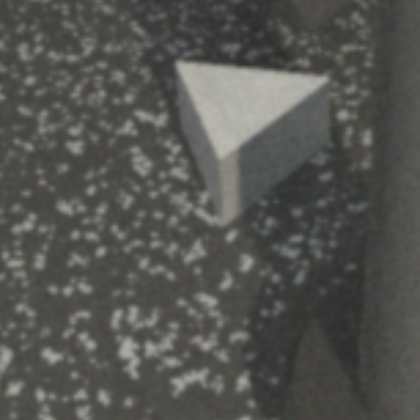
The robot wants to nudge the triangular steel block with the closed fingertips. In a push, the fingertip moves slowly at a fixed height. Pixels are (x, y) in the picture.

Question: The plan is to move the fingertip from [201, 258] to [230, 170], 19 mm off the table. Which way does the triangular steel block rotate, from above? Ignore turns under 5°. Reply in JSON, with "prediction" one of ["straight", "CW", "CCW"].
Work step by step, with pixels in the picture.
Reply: In the picture, it goes mostly up.
The center of mass is at [243, 130]. Projected to the push's height, it's at [243, 125].
The push's line passes through the center of mass.
Pushing up, through the center of mass, slides it with almost no turn.
Answer: {"prediction": "straight"}
